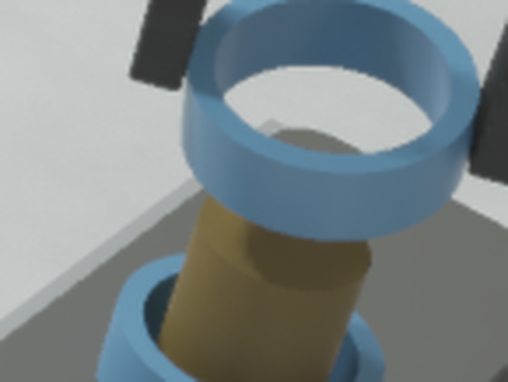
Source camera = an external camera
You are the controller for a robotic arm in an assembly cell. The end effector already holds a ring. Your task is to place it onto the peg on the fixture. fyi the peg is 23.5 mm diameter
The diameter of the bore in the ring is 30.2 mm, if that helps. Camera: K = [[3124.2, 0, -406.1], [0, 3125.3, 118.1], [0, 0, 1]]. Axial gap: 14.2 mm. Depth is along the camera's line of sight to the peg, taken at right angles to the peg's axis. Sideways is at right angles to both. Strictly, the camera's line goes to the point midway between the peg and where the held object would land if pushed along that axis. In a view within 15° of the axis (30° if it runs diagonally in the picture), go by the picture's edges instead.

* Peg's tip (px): [284, 237]
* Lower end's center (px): [322, 142]
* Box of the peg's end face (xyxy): [199, 184, 371, 291]
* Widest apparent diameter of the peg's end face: 179 px
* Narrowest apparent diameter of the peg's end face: 95 px
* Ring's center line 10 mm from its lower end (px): [330, 86]
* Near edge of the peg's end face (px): [269, 283]
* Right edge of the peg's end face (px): [370, 265]
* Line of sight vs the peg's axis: 57.0°
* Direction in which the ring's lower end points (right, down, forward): [0.05, 0.73, 0.68]
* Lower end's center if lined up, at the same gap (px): [314, 151]
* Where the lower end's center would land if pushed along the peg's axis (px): [292, 228]
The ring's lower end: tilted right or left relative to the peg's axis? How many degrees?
7.5° right
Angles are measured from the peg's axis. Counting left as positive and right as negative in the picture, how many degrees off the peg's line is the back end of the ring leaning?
7.5°
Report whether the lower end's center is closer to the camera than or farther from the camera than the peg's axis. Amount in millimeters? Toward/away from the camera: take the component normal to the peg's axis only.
2.7 mm farther
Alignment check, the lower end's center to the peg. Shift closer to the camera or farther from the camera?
Closer
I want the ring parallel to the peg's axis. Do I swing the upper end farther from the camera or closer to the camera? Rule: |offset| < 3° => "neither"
Farther
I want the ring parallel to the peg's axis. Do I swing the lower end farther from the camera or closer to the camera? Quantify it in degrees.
12.2° closer
